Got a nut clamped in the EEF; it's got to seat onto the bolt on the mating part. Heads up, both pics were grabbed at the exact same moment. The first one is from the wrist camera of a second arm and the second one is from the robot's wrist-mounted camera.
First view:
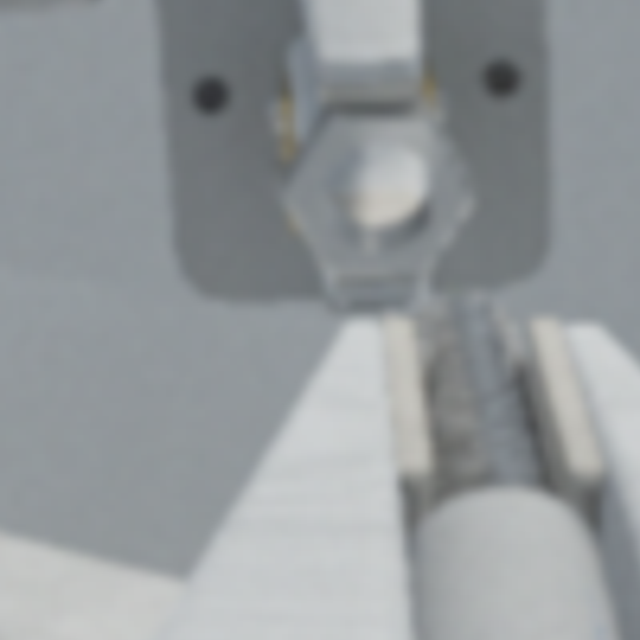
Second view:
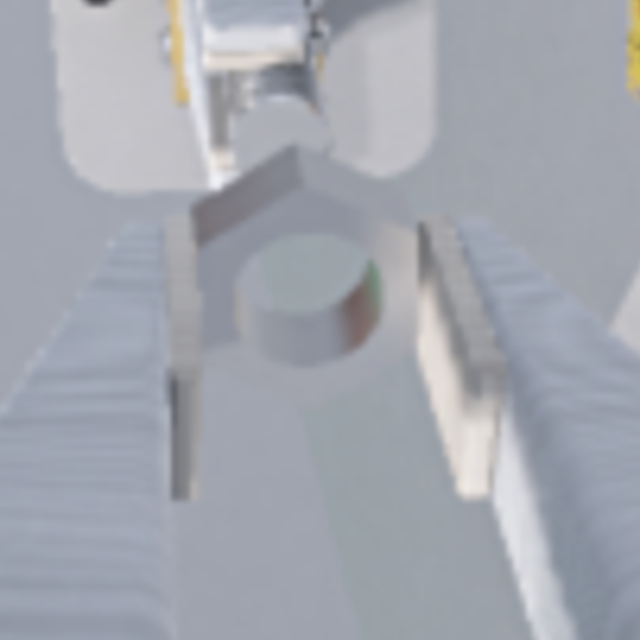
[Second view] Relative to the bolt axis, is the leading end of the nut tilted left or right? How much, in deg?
Left, 2°
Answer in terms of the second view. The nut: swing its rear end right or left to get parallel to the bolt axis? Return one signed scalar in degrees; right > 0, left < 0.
-2
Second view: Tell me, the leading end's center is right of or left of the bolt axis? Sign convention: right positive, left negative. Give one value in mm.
0
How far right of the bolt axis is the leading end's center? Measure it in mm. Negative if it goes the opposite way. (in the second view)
0
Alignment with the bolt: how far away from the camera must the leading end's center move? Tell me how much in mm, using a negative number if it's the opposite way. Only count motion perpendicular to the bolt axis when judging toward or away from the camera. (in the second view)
4
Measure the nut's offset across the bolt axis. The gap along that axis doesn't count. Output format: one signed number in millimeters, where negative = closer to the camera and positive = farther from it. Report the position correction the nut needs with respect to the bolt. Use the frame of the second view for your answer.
4
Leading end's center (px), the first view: (378, 198)
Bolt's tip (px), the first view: (456, 347)
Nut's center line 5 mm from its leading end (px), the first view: (376, 178)
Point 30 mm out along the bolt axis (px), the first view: (426, 183)
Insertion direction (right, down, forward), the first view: [-0.03, 0.18, -0.98]
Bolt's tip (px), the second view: (280, 144)
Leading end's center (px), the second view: (298, 250)
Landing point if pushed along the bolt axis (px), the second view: (280, 96)
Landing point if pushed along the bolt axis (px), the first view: (394, 349)
